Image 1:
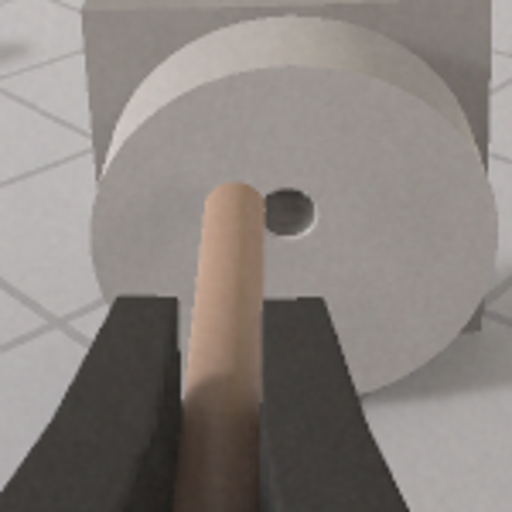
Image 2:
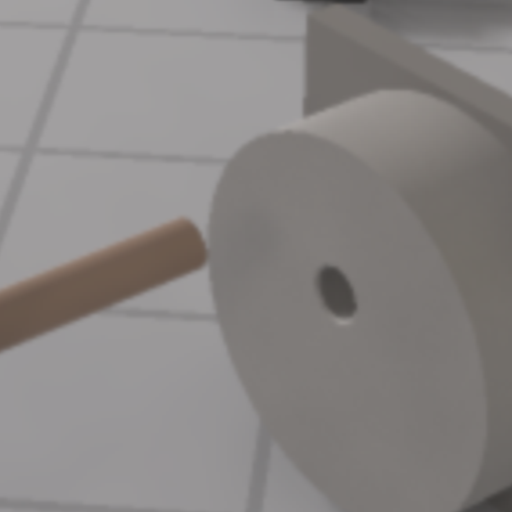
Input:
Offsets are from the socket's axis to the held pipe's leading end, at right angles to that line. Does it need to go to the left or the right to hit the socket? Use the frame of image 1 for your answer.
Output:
right
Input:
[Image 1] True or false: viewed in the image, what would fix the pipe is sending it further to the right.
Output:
True
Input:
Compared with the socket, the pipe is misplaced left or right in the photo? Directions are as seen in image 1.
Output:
Left
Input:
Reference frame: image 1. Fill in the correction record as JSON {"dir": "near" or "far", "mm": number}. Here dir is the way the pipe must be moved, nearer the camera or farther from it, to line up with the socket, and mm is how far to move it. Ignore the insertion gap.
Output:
{"dir": "far", "mm": 10.9}
